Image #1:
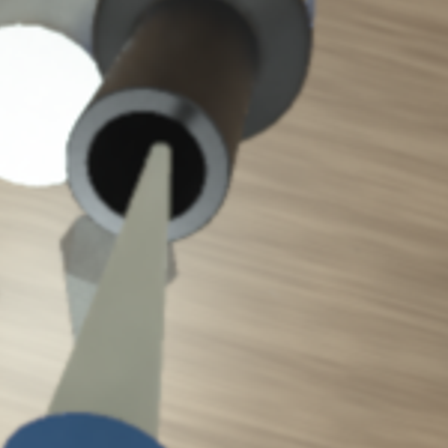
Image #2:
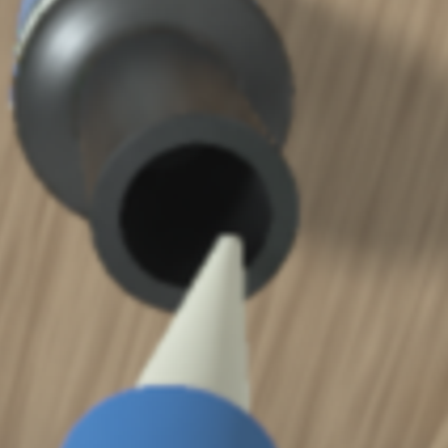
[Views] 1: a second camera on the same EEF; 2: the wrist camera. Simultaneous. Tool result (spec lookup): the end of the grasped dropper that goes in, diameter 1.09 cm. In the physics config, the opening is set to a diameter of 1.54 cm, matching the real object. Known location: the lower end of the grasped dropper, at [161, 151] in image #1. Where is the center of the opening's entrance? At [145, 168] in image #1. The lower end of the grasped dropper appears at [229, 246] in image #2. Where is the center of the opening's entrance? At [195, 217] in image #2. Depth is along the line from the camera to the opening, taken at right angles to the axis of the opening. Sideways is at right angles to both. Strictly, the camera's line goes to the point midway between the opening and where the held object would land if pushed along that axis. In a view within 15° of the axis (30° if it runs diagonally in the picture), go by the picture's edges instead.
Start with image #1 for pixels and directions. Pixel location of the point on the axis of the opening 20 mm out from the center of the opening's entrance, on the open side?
[114, 239]

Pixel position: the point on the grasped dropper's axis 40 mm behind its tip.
[110, 390]

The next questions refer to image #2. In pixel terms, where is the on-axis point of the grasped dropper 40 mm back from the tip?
[186, 422]

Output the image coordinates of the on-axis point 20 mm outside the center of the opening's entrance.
[218, 280]

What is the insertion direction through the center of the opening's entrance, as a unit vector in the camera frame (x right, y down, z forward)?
[0.00, -0.06, 1.00]

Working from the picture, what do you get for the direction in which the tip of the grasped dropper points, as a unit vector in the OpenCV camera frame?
[0.19, -0.09, 0.98]

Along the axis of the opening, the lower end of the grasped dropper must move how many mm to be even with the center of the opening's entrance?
2.3 mm

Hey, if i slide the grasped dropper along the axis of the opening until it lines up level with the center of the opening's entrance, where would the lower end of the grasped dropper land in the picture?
[226, 239]

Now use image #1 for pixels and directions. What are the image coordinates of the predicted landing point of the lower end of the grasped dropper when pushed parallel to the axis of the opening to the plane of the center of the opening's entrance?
[163, 144]

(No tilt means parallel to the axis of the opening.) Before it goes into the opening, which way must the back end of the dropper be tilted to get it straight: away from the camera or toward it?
The back end must be tilted 9° toward the camera.

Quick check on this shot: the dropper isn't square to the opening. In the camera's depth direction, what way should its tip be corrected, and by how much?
Away from the camera, 9°

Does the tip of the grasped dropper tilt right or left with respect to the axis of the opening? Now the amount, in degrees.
left, 6°

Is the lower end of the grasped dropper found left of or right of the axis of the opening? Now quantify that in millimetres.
right, 0.9 mm

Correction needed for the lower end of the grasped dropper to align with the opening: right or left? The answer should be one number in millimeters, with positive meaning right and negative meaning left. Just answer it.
-0.9

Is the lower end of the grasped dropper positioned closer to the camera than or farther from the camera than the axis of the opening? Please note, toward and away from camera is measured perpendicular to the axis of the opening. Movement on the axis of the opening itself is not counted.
closer

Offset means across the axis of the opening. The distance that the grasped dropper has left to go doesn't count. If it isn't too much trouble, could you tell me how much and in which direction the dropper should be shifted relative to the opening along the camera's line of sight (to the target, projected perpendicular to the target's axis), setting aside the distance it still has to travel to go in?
3.9 mm away from the camera
